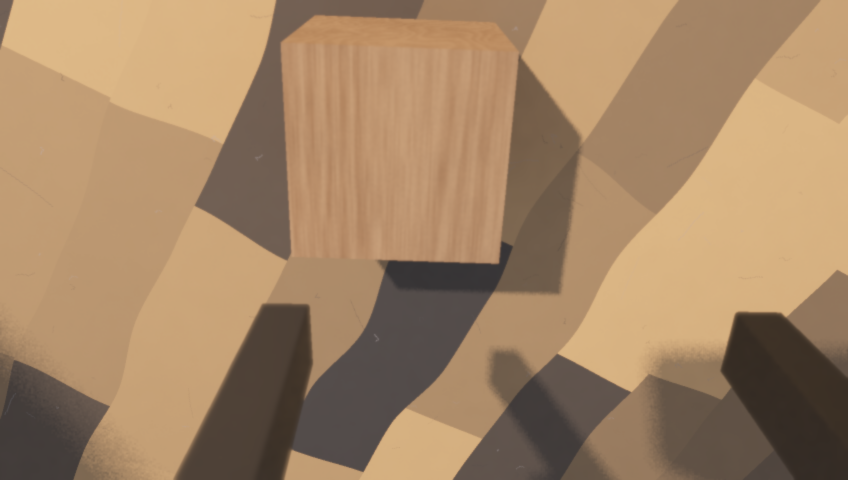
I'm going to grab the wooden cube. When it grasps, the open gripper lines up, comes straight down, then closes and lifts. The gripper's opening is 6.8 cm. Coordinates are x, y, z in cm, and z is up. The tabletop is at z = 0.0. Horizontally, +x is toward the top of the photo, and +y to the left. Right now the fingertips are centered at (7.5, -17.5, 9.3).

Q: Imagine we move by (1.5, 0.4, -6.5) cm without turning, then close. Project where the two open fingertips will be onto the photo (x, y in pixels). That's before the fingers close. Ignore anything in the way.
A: (332, 133) and (612, 139)

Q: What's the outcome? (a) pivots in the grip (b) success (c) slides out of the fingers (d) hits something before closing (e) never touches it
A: d

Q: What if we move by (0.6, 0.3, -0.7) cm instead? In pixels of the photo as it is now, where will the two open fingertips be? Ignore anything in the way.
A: (297, 281) and (700, 289)

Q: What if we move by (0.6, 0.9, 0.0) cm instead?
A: (253, 303) and (679, 311)

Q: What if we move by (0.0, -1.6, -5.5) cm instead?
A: (412, 208) and (696, 213)
